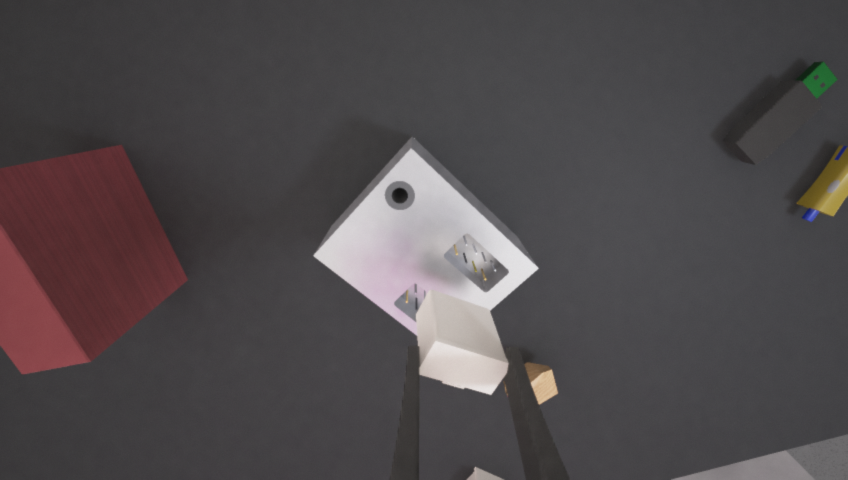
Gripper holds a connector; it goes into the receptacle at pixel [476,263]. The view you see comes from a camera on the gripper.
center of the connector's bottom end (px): [452, 312]
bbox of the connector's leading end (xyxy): [414, 288, 490, 335]
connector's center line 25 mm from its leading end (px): [462, 358]
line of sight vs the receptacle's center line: 27°
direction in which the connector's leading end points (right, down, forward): [-0.06, -0.46, 0.89]
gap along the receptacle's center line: 19 mm
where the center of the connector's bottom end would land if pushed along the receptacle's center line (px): [449, 289]
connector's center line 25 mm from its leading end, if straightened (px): [459, 352]

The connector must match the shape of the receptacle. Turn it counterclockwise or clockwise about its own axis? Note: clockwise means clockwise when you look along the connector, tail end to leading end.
clockwise

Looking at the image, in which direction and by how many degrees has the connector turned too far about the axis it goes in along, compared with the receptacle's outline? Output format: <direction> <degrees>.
counterclockwise 19

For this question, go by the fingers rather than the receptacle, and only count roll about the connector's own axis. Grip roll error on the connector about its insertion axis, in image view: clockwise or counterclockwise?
clockwise

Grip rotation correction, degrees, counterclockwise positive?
+23°

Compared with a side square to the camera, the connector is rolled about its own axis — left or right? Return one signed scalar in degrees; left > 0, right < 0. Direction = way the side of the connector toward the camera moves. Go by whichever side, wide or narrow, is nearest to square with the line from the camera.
-36

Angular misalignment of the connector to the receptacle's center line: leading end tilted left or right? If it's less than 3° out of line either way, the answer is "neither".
neither

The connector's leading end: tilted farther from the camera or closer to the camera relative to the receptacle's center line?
closer

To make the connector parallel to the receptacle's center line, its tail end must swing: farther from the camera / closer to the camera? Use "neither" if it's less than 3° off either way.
closer

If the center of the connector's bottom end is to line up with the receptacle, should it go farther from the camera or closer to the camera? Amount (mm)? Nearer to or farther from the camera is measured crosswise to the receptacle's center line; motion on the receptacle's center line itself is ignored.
closer, 9 mm

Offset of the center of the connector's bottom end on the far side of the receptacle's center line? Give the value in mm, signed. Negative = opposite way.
9
